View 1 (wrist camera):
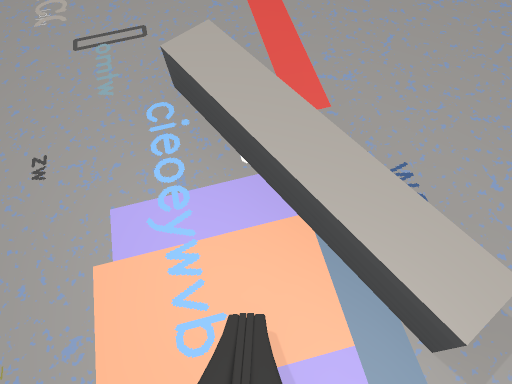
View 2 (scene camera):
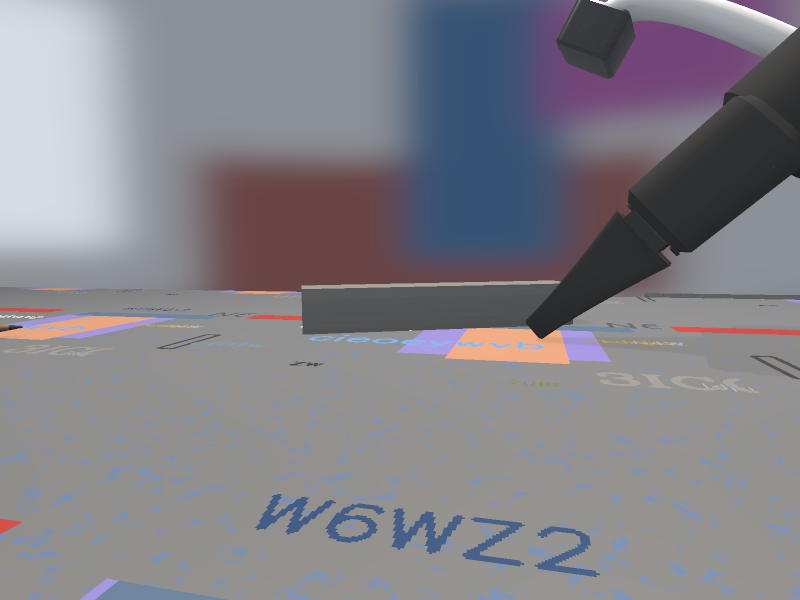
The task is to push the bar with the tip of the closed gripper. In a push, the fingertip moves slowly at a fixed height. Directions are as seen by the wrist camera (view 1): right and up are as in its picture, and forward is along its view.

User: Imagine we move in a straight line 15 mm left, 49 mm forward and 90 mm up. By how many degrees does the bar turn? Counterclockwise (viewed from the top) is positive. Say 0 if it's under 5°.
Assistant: -8
